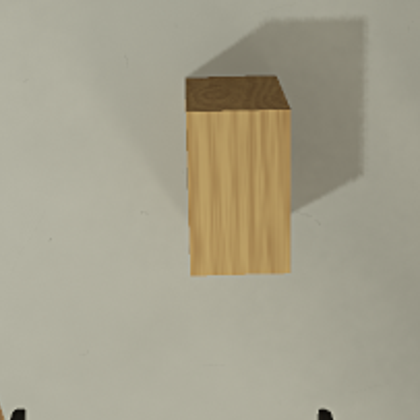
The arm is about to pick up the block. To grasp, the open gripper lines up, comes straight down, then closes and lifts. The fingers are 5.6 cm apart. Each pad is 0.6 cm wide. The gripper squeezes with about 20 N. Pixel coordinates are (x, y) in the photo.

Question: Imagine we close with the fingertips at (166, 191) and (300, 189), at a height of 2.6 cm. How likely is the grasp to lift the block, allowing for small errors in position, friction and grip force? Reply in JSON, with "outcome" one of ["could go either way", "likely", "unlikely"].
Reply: {"outcome": "likely"}
